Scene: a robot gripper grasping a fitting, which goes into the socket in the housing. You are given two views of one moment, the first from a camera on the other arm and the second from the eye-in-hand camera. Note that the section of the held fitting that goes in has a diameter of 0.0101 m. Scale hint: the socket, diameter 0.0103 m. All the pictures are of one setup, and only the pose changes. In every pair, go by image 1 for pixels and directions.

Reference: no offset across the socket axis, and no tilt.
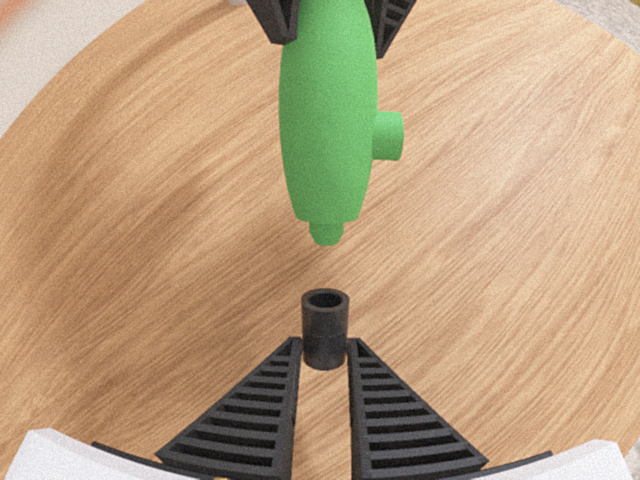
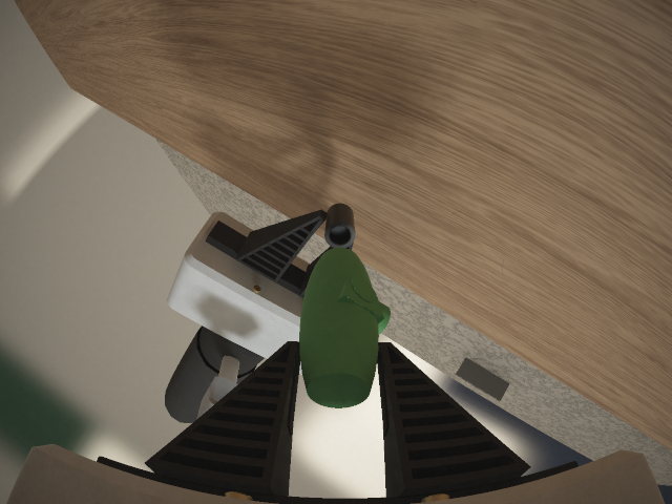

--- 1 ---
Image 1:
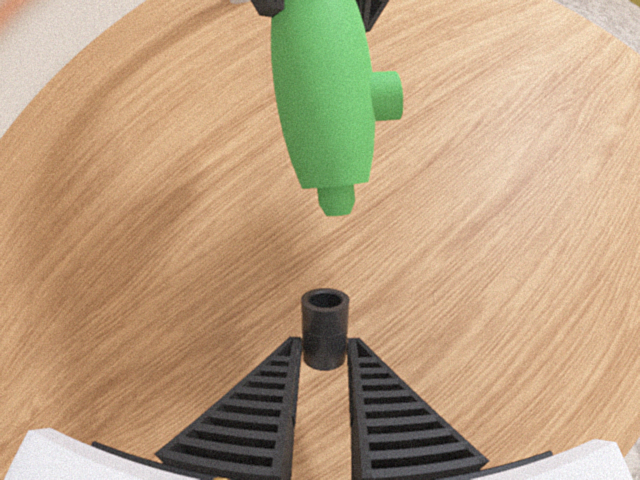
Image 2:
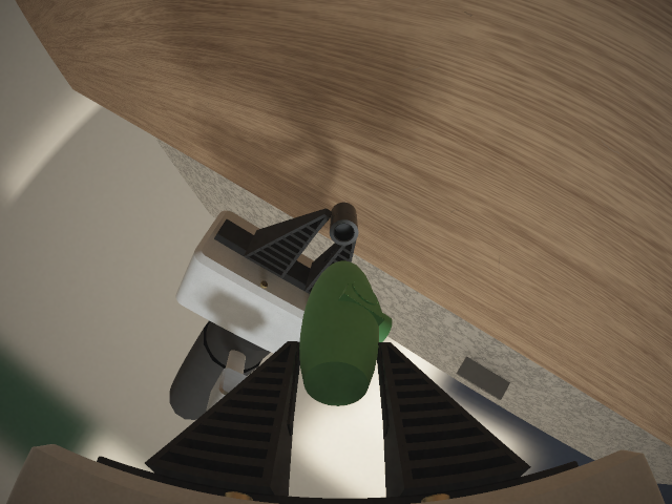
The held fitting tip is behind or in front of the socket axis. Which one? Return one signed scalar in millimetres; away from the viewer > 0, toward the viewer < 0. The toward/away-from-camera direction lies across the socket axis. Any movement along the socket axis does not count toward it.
-4.3
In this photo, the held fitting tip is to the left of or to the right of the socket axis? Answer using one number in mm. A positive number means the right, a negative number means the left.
3.2
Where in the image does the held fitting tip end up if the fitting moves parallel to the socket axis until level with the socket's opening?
(335, 306)
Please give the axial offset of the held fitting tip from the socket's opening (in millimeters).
28.5

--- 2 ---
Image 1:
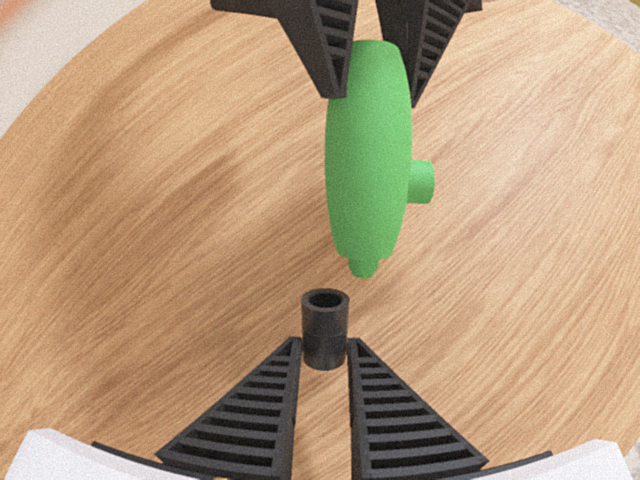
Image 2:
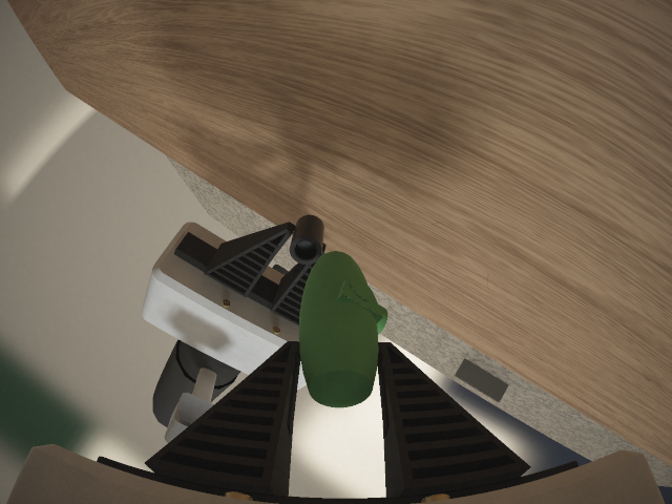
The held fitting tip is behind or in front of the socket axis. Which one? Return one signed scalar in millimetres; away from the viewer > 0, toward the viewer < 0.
7.7
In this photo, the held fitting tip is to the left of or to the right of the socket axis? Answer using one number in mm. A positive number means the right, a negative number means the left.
11.7
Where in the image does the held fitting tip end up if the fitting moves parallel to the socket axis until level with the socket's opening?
(361, 289)
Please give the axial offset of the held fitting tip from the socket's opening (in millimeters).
5.5
